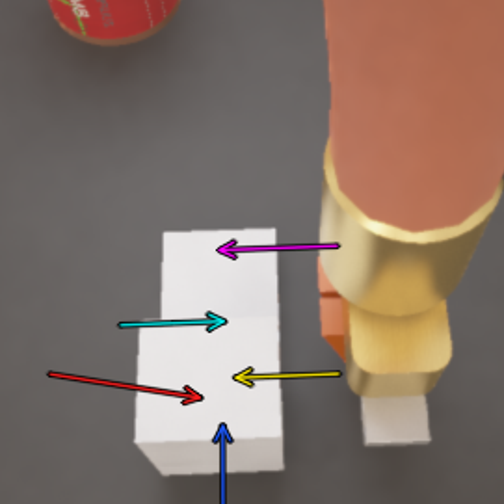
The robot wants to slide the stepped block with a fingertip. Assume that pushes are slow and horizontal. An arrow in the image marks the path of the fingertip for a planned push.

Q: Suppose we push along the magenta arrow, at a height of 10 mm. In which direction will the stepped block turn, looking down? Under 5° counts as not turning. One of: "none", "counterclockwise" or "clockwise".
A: counterclockwise
